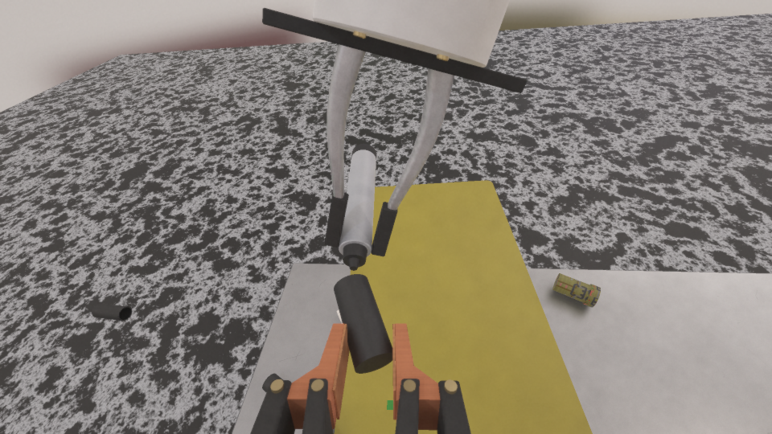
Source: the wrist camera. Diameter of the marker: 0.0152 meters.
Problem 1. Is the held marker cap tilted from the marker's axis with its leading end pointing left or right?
left
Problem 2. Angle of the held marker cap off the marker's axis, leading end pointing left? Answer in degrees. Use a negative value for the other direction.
20
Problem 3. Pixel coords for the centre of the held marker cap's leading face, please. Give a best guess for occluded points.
[350, 284]
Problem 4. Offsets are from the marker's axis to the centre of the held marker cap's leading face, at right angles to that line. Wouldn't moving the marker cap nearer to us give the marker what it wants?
No
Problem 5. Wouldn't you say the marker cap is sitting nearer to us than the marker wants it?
Yes
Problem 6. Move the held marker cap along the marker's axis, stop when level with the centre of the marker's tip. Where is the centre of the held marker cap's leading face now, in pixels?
[352, 266]
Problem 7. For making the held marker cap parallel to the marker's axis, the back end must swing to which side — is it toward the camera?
no
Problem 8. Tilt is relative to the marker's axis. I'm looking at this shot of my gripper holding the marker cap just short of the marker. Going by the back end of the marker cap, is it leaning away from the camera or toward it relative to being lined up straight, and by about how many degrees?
Toward the camera, 4°
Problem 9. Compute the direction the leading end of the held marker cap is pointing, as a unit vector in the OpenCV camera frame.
[-0.33, -0.68, 0.65]
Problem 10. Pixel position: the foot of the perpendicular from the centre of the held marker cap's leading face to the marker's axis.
[351, 286]
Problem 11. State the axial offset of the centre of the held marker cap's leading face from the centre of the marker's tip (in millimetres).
11.8 mm
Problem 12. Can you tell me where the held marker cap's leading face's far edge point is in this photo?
[350, 293]
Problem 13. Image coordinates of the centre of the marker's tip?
[353, 268]
